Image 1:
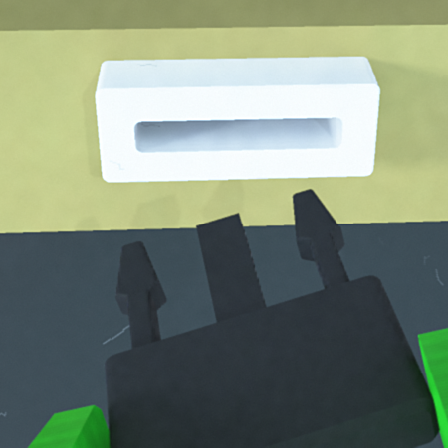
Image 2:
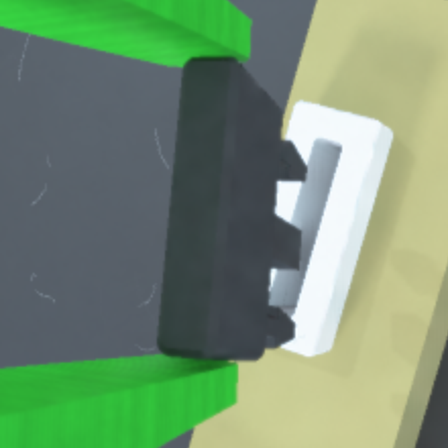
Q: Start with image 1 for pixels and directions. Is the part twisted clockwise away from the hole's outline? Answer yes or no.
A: No

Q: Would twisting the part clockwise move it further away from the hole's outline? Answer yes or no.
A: No

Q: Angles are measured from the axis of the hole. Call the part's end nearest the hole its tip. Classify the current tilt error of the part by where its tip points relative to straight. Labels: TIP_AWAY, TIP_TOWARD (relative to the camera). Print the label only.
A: TIP_TOWARD

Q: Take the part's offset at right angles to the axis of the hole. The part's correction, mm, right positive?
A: 3.9 mm

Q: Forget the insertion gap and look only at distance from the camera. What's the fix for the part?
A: Move it toward the camera.

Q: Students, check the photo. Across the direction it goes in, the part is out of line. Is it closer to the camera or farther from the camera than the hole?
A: Farther

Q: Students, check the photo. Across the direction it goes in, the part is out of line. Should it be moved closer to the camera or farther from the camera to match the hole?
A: Closer

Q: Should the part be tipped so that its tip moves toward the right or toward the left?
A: Its tip should move toward the right.

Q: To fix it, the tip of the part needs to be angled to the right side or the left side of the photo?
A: It needs to be angled to the right side.

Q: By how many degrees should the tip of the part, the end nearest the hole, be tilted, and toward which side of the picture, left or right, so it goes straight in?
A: 7° to the right
